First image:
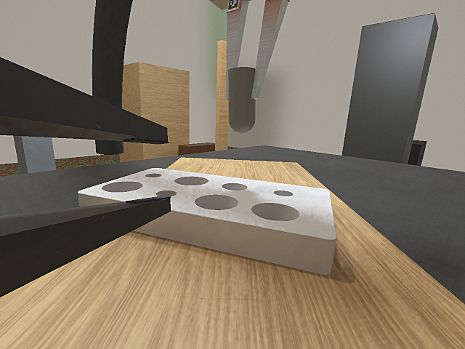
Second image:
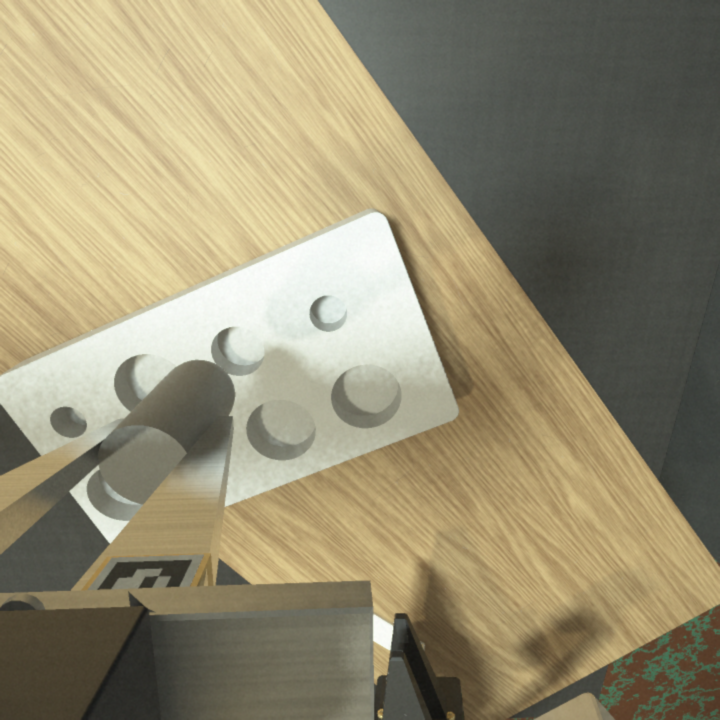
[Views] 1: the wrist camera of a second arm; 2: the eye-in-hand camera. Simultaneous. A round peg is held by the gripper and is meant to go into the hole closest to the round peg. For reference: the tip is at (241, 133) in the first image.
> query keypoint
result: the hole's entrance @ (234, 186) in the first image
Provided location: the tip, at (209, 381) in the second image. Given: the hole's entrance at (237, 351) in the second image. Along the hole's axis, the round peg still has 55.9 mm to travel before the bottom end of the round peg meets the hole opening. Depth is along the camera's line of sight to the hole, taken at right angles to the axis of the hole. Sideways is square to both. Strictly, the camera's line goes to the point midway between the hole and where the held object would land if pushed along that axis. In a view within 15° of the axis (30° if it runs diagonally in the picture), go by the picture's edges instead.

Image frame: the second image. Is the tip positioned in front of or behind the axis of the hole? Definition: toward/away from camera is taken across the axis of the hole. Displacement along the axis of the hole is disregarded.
in front
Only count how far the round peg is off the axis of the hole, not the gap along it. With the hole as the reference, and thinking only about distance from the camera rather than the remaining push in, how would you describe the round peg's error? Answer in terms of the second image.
Closer to the camera than the target
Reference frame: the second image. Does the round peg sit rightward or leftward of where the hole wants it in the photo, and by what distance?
Leftward, 4.8 mm
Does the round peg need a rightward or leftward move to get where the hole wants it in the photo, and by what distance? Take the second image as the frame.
Rightward, 4.8 mm
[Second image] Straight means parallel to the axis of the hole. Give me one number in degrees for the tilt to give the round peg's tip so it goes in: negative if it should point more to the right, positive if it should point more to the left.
+3°
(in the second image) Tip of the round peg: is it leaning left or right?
Right.
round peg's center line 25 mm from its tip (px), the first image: (241, 108)
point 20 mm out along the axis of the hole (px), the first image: (235, 168)
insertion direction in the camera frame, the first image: [-0.04, 0.97, 0.25]
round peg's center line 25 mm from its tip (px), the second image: (187, 409)
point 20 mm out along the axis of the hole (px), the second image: (230, 366)
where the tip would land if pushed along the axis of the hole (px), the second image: (235, 336)
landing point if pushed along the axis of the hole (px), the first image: (239, 185)
